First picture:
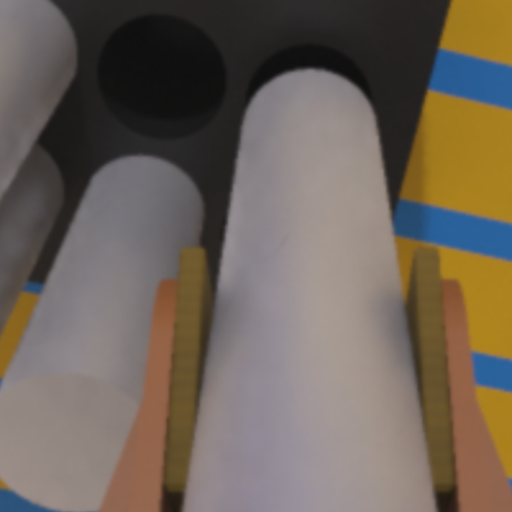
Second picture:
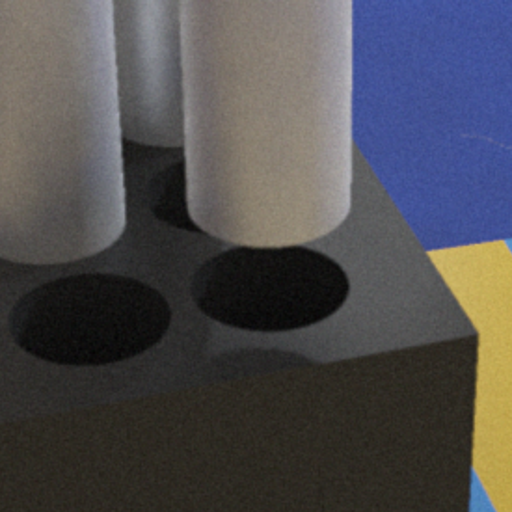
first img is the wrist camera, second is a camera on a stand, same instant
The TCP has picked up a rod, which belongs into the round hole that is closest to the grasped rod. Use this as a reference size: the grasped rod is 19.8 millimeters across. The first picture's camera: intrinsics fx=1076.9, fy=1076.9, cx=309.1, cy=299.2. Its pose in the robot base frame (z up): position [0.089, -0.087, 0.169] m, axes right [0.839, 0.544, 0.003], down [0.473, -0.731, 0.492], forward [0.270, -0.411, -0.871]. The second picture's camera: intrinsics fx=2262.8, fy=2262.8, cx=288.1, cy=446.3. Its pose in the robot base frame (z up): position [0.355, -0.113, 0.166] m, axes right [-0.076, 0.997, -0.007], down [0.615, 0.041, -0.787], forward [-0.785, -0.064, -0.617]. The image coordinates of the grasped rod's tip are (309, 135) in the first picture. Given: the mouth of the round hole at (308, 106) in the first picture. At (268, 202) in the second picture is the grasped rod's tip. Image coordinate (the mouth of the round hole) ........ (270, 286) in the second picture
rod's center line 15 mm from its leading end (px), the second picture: (267, 93)
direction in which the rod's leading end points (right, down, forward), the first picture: [0.00, -0.49, 0.87]
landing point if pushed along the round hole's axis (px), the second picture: (270, 286)
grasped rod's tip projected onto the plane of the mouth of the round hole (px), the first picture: (309, 107)
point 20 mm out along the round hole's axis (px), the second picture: (267, 147)
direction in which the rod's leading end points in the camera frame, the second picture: [0.01, 0.79, 0.61]
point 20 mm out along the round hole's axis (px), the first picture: (309, 154)
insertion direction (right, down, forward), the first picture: [0.00, -0.49, 0.87]
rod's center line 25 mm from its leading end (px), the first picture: (309, 205)
